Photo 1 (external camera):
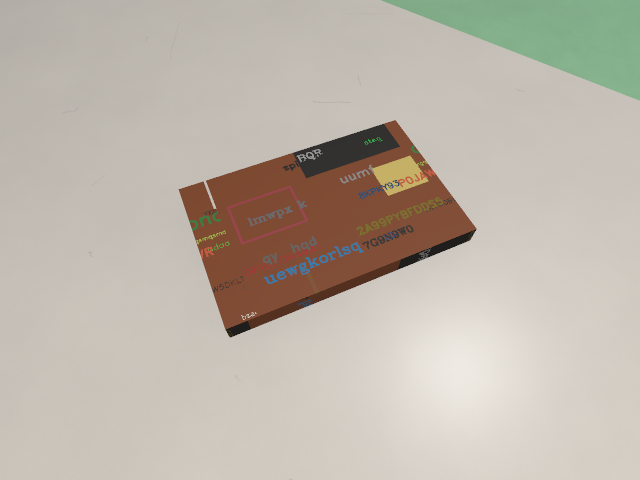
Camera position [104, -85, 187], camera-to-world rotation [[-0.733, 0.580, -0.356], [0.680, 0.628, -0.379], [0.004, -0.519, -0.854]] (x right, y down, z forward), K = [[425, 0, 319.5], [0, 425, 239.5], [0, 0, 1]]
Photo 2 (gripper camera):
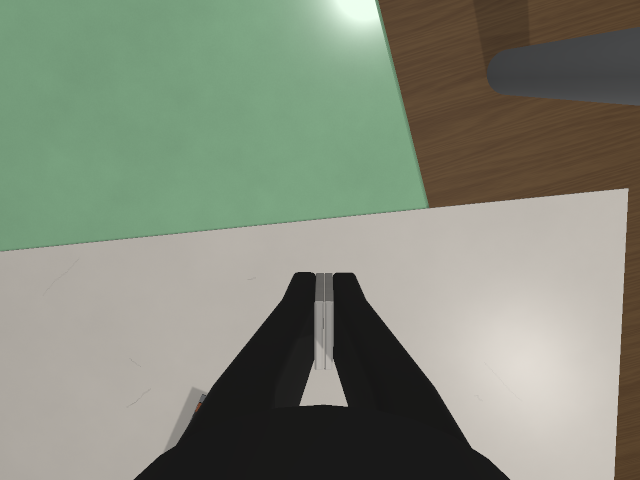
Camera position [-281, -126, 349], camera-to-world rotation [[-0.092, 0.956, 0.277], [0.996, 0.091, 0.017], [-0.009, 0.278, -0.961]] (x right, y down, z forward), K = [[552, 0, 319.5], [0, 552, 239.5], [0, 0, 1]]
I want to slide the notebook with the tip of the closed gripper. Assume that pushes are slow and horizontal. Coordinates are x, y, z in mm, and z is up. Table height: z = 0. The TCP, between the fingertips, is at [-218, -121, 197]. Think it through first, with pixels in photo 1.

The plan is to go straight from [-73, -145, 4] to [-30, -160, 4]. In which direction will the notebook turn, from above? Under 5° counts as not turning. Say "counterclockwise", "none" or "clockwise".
Center of mass: [323, 214]
Path: [476, 161] to [405, 186]
The line of the push goes through the center of mass.
That leaves almost no lever to turn it.
Answer: none
